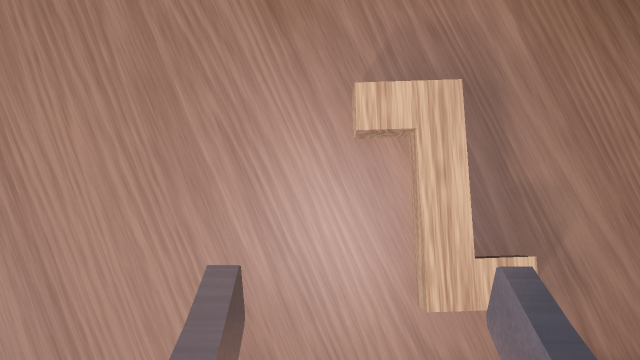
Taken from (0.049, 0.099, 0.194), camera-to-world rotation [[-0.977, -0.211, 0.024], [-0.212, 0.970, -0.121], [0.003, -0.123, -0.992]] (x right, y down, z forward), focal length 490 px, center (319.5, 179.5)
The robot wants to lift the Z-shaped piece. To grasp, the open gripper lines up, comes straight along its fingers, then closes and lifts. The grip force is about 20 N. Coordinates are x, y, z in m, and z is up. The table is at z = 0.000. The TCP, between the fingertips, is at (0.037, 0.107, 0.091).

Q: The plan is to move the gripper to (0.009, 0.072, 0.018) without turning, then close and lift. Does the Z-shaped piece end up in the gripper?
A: Yes.

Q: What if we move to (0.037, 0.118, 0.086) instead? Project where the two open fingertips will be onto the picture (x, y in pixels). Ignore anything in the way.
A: (234, 338) and (474, 339)

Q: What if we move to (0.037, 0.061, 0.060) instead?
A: (298, 115) and (480, 116)
